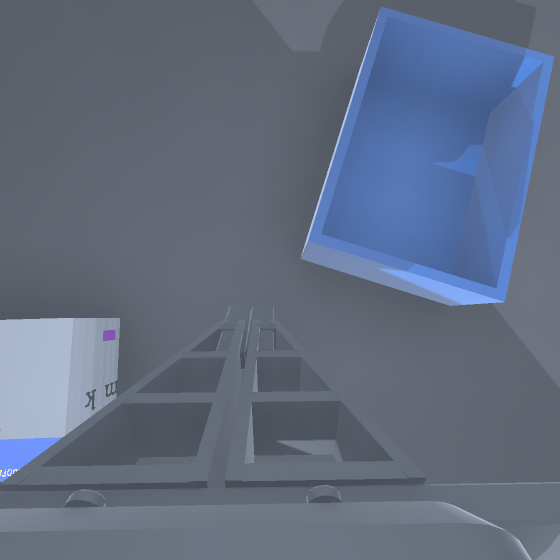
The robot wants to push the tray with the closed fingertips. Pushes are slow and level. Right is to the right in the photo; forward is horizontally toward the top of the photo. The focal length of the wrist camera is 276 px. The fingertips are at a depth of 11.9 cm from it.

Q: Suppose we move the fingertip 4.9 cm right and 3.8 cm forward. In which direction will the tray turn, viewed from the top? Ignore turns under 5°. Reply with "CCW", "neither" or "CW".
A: neither

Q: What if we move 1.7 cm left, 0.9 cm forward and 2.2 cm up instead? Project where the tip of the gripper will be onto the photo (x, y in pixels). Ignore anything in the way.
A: (200, 288)

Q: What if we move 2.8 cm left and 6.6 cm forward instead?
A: (193, 170)

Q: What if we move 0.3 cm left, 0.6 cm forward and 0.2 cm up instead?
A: (245, 299)

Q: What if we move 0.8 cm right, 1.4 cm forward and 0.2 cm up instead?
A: (271, 281)
